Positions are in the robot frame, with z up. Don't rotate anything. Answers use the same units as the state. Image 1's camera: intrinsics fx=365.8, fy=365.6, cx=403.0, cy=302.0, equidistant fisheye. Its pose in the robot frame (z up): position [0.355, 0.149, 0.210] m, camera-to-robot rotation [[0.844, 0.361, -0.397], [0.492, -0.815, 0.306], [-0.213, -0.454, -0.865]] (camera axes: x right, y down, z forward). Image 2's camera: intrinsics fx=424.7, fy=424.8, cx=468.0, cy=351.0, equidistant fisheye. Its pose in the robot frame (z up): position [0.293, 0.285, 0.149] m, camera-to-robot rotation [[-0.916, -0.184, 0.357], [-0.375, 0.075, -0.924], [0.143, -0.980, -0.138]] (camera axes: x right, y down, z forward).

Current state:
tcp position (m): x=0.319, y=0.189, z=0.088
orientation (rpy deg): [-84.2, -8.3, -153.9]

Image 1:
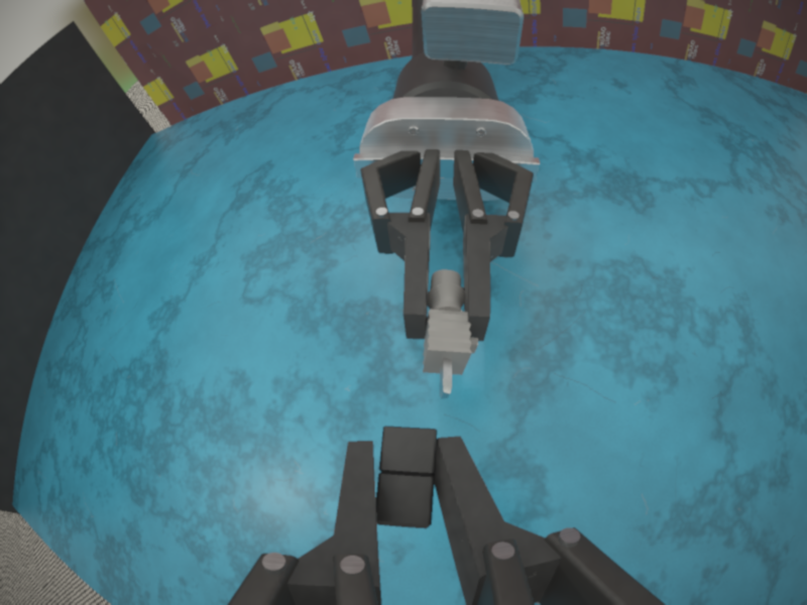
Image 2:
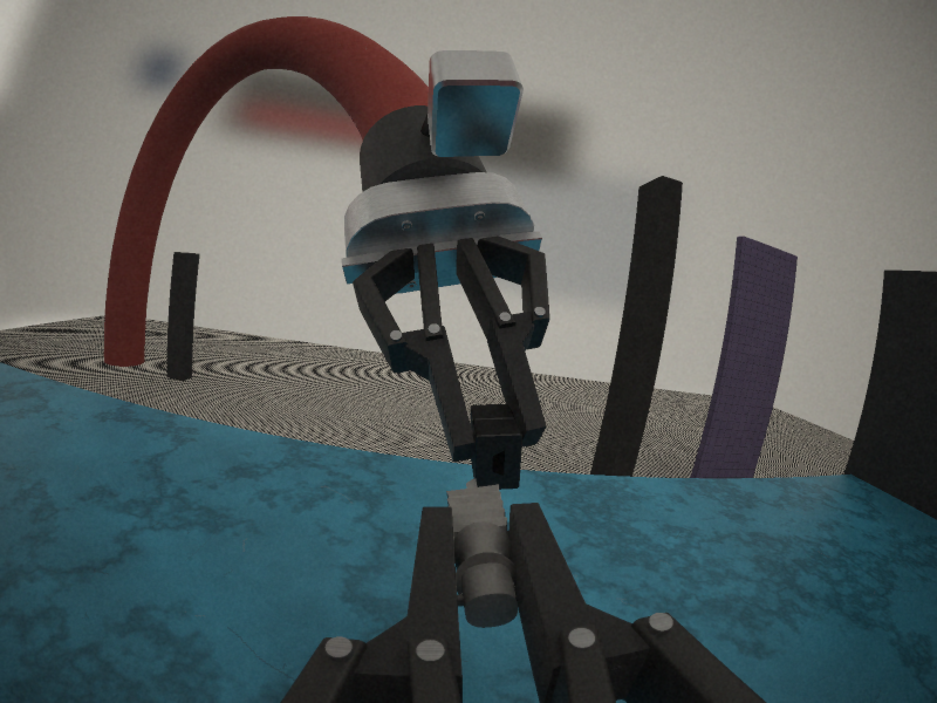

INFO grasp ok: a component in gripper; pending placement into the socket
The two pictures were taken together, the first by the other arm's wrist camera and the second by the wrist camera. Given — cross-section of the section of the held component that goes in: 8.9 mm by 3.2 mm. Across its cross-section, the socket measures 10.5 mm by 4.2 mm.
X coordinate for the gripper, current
0.319

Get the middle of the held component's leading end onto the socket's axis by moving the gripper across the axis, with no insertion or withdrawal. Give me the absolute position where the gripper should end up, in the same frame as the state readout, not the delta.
x=0.310, y=0.184, z=0.090

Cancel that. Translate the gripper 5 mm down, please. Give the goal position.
x=0.319, y=0.189, z=0.083
